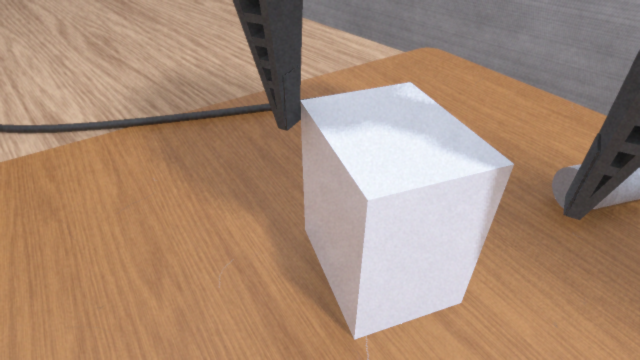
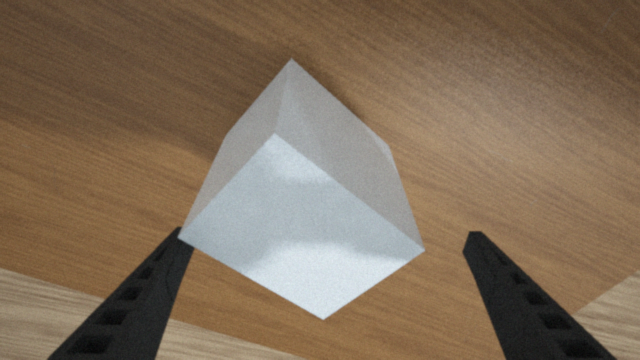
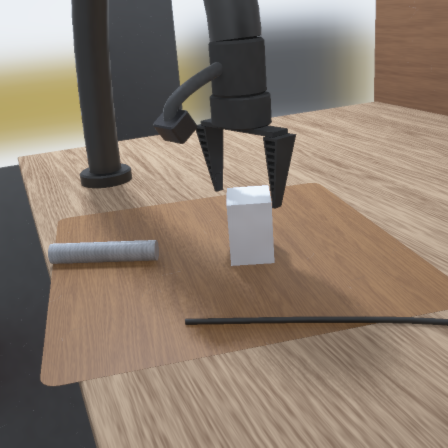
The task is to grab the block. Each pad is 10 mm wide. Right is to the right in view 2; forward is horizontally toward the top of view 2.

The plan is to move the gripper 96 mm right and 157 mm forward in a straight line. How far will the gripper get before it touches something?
About 1 mm
